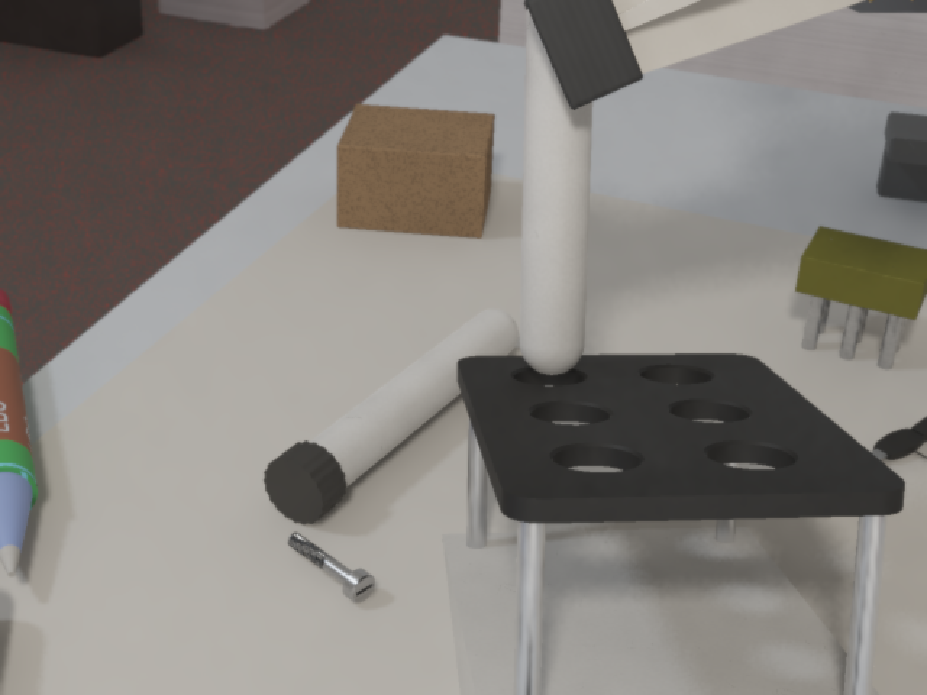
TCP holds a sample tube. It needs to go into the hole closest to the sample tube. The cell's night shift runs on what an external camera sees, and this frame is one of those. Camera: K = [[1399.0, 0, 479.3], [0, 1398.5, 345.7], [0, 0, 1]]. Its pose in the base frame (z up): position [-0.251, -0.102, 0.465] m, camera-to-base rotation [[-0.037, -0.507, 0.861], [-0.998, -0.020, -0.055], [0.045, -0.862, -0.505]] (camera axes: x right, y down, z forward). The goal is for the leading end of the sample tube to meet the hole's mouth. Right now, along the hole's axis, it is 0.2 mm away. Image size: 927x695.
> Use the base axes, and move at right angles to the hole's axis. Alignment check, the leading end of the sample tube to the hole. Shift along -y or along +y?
+y
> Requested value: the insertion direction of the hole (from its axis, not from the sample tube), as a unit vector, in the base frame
[-0.29, -0.02, -0.96]
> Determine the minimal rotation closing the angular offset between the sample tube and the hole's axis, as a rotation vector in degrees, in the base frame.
[0, 0, 0]
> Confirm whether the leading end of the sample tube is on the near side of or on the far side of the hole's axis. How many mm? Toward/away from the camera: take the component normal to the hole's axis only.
far side, 2 mm
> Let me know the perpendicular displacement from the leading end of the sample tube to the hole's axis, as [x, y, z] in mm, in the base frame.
[-1.6, 0.7, 0.5]
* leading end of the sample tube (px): [551, 373]
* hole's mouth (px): [549, 375]
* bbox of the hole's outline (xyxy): [513, 366, 585, 384]
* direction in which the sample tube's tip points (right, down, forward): [-0.01, 0.97, 0.24]
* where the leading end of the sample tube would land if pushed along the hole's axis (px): [551, 373]
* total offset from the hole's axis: 2 mm
